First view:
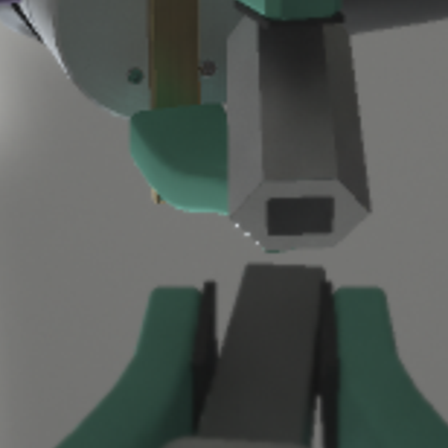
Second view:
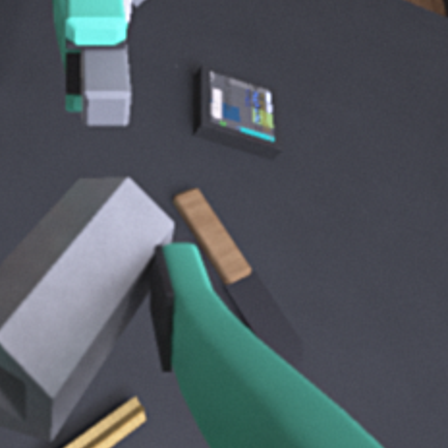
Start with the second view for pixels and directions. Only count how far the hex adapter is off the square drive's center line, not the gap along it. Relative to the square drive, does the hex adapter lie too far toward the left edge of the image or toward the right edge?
It lies too far toward the right edge.

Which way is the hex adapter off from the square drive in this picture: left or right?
right

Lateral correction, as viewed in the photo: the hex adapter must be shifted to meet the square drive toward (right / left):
Left

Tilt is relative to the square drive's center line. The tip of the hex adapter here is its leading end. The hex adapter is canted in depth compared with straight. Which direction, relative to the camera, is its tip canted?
Away from the camera

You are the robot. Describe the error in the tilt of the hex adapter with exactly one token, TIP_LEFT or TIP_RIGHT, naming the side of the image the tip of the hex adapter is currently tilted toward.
TIP_RIGHT

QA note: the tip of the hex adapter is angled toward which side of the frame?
Right

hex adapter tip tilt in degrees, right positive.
31
